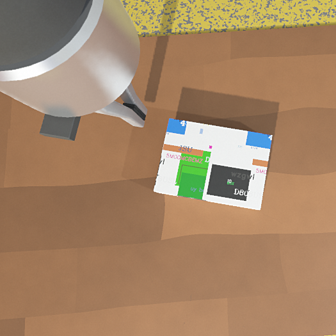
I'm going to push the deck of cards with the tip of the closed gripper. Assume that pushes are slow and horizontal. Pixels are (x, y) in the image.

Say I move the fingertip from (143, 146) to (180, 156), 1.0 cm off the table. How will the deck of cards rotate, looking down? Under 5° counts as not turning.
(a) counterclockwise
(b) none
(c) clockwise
b
